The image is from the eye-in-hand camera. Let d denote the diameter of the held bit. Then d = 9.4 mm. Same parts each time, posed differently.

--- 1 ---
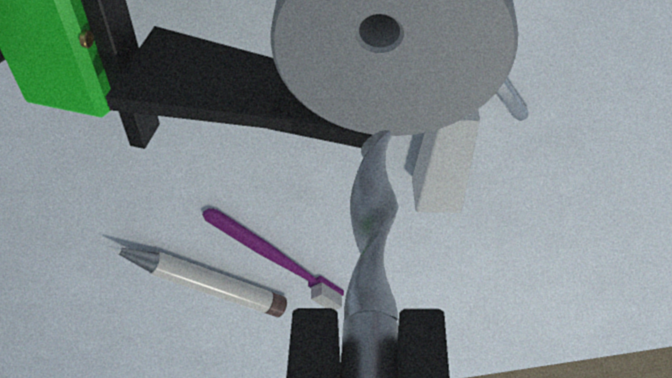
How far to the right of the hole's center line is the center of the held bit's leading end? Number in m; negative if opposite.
-0.0001
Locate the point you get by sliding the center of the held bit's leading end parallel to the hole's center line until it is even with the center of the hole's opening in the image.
(378, 46)
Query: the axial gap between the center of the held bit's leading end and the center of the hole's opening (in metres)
0.0311 m

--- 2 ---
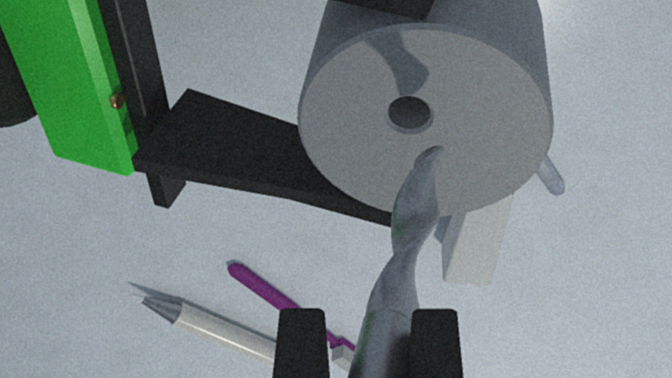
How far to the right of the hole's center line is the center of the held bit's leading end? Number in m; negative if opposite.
0.0053
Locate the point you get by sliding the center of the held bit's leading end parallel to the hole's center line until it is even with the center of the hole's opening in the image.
(432, 117)
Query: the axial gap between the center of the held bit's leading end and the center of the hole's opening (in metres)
0.0132 m

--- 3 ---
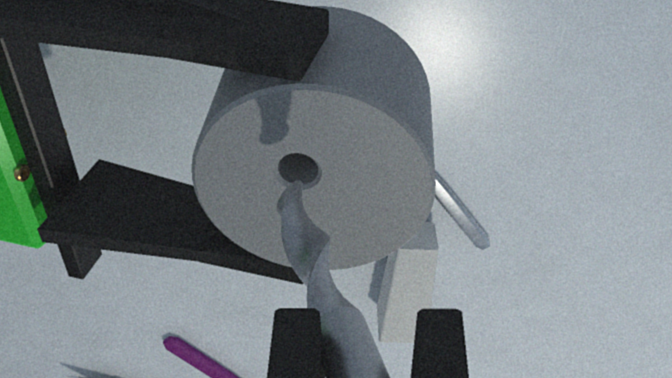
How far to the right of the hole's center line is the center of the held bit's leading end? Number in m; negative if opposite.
-0.0007
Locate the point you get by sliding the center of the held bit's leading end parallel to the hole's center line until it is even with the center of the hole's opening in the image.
(296, 163)
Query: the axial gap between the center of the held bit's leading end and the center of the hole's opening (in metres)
0.0120 m

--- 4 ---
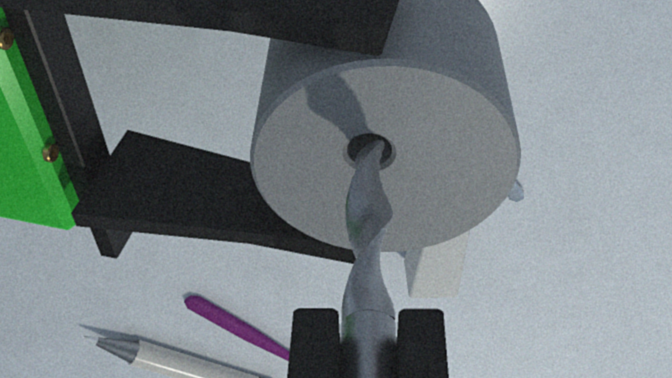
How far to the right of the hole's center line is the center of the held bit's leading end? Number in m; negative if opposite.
0.0000
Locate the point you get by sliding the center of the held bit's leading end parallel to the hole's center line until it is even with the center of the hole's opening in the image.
(369, 153)
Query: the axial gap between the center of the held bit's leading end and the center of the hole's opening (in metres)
0.0002 m

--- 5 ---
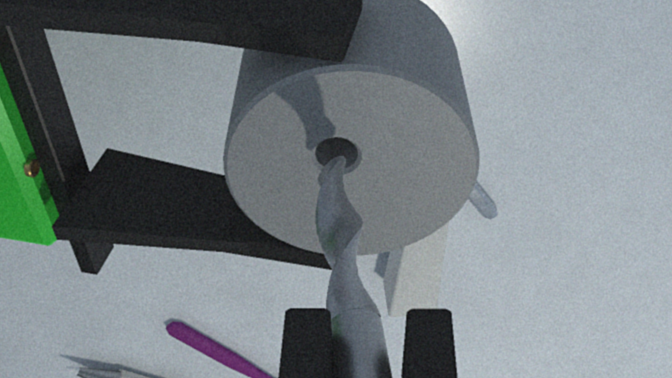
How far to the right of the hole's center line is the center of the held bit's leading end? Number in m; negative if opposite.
-0.0010
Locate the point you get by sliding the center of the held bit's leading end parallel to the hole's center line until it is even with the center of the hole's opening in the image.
(332, 152)
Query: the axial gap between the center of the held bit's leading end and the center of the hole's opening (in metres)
0.0063 m

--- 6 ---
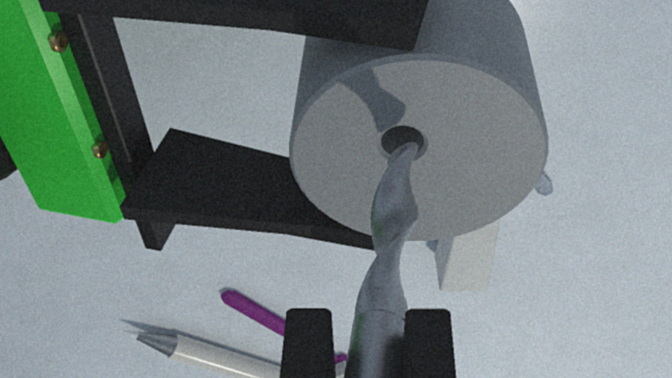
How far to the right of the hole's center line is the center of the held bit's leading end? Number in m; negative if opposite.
0.0000
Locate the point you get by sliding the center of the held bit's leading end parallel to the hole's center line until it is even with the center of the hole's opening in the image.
(402, 134)
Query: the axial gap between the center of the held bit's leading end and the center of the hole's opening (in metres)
0.0066 m

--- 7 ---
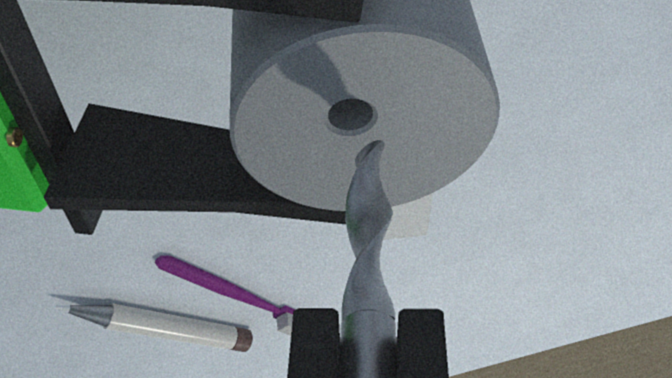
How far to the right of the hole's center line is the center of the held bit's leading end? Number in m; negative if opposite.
0.0029
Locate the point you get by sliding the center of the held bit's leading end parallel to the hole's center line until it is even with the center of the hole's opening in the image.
(366, 132)
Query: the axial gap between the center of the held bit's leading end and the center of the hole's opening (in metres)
0.0061 m

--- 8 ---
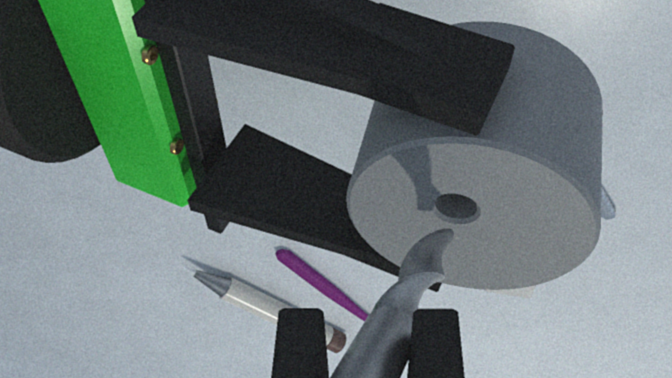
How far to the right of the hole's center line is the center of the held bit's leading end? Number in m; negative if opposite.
-0.0025
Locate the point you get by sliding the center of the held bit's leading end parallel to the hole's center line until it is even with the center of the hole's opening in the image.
(442, 220)
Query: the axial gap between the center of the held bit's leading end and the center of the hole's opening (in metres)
0.0064 m
